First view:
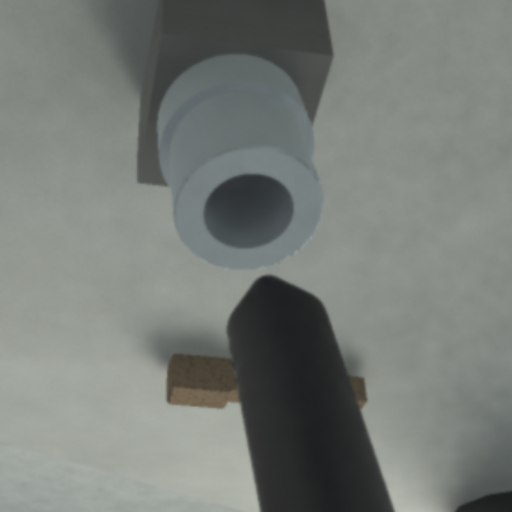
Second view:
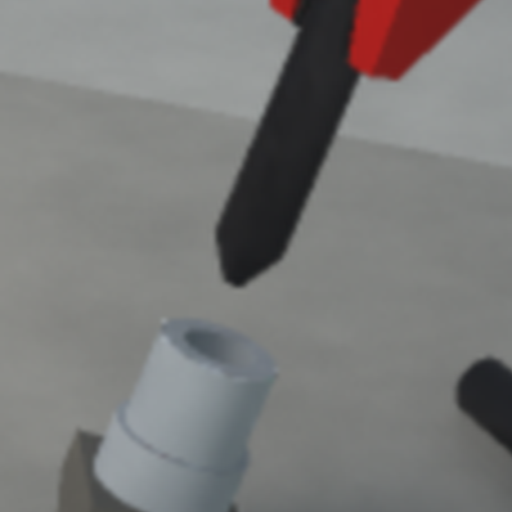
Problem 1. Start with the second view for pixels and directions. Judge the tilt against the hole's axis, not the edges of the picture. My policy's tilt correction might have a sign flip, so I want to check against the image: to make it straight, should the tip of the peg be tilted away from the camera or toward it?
The tip should be tilted toward the camera.

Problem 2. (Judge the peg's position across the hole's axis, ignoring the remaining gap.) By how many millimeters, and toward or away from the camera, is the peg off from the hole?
3.0 mm toward the camera.

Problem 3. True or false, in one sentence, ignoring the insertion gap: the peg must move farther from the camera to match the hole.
True, it must move farther from the camera.

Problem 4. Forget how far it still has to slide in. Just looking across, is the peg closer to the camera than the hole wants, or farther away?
closer

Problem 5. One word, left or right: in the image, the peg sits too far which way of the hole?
left
